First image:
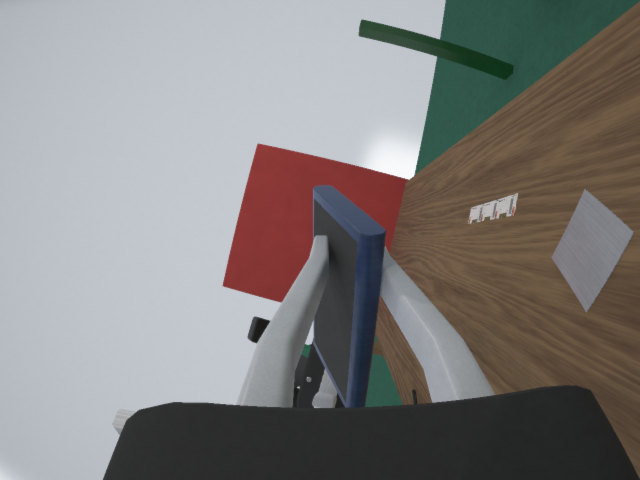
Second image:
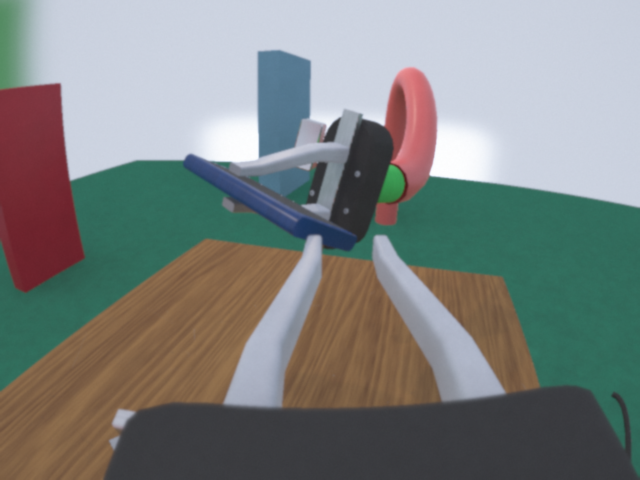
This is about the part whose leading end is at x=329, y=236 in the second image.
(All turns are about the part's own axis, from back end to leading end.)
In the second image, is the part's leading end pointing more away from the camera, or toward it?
Toward

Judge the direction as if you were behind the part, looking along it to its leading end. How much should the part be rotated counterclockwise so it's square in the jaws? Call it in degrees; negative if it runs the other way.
-19
